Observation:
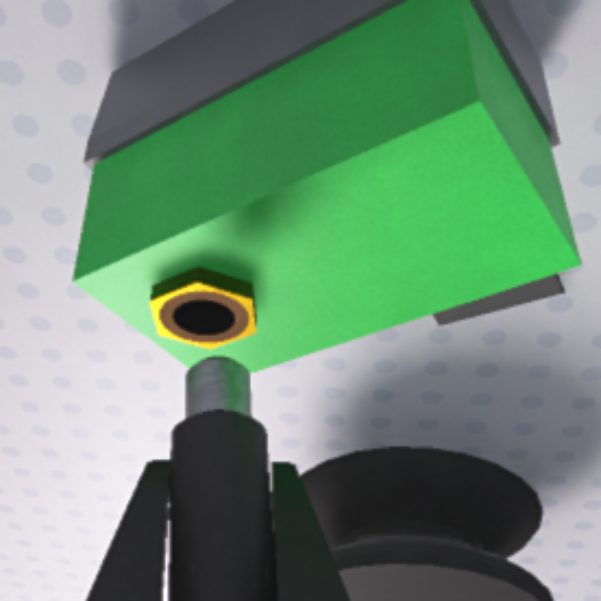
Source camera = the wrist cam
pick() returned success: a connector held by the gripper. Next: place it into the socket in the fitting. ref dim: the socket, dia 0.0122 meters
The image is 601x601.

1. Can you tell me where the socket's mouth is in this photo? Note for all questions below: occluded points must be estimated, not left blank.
(204, 317)
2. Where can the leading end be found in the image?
(217, 368)
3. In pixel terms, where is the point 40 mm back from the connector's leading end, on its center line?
(221, 583)
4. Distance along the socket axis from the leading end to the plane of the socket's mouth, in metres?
0.0105 m
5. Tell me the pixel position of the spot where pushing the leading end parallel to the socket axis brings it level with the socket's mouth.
(220, 321)
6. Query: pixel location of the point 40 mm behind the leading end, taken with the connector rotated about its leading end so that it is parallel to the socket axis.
(205, 584)
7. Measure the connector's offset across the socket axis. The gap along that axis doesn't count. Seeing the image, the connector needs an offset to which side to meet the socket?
The left
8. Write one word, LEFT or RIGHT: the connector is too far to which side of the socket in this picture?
RIGHT
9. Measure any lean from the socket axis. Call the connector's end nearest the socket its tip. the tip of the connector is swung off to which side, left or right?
left
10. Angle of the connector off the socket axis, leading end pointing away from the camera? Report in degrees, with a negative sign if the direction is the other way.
1
